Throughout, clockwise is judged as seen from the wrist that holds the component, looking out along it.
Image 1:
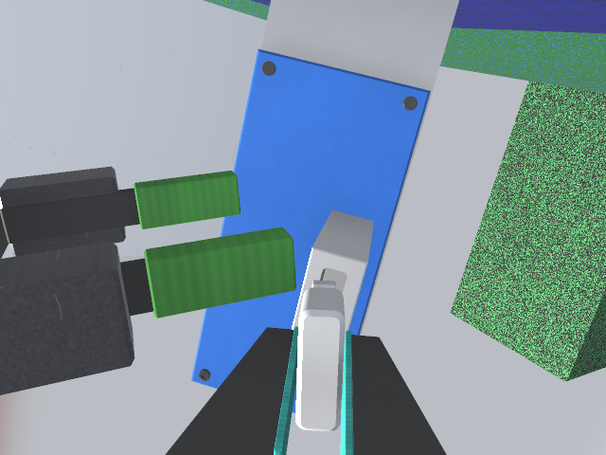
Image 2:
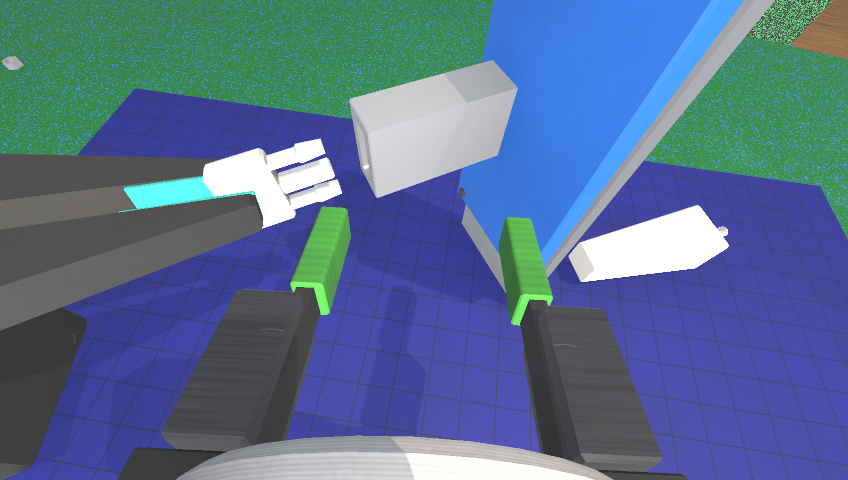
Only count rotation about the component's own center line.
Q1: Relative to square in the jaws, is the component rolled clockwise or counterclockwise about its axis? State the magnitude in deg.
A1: counterclockwise, 2 deg
